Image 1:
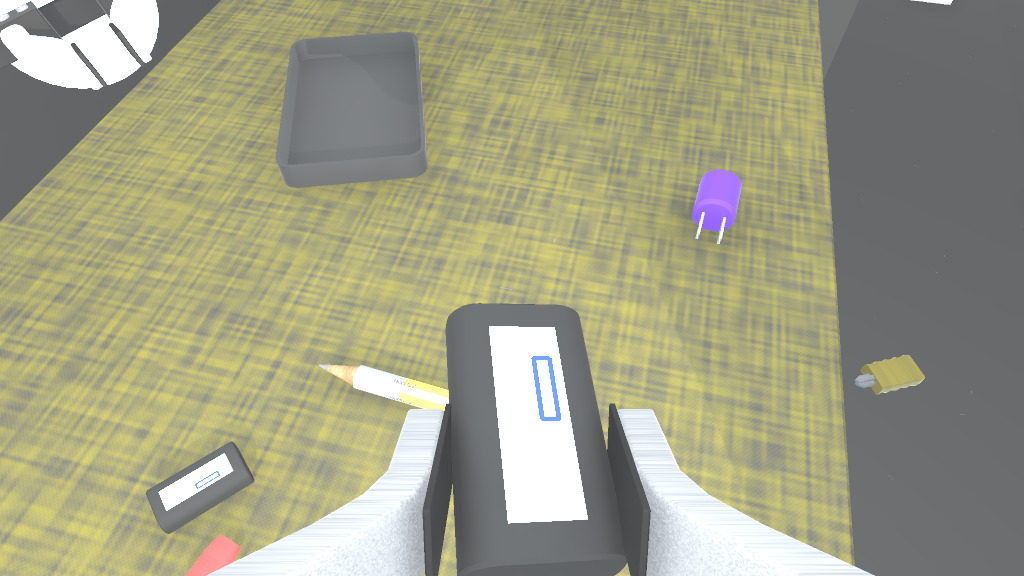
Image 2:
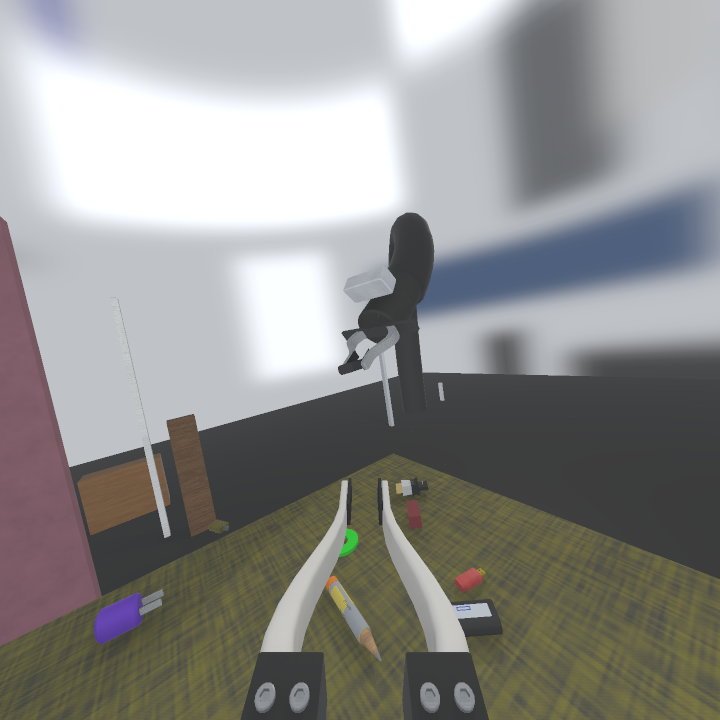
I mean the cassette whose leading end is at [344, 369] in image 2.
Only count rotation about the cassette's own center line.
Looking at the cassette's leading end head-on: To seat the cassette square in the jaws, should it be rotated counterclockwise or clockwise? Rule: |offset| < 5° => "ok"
clockwise
